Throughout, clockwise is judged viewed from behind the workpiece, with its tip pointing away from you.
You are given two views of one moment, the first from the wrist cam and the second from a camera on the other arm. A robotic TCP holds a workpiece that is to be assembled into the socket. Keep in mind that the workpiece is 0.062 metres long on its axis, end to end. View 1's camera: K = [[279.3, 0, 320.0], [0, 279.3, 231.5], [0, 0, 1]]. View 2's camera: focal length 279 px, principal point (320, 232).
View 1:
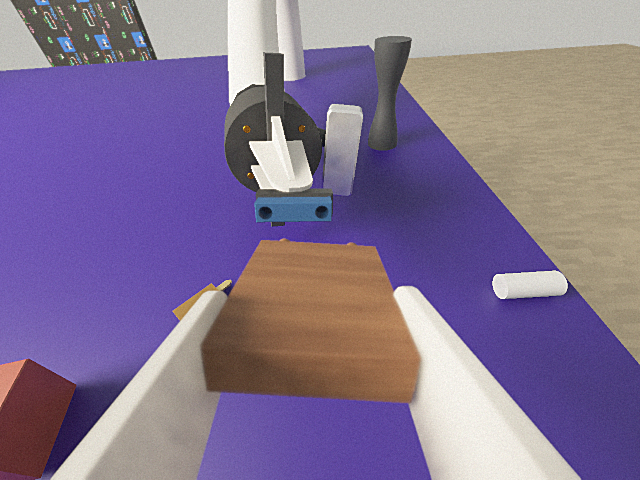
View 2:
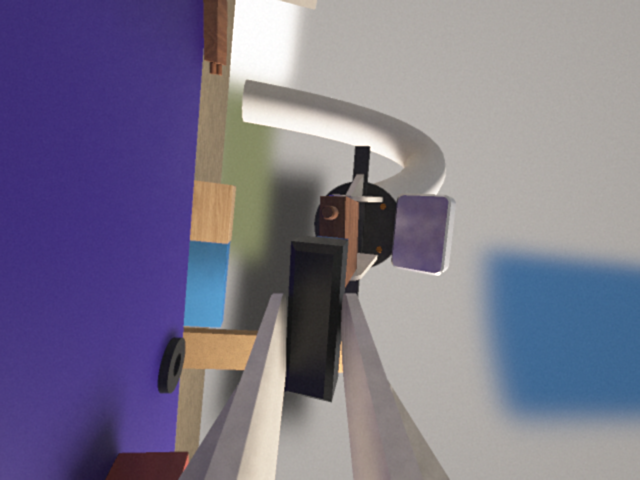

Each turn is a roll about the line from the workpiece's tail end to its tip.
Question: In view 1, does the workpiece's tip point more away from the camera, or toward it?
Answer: away
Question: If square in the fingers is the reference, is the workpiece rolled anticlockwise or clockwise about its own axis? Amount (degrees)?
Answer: 3° clockwise
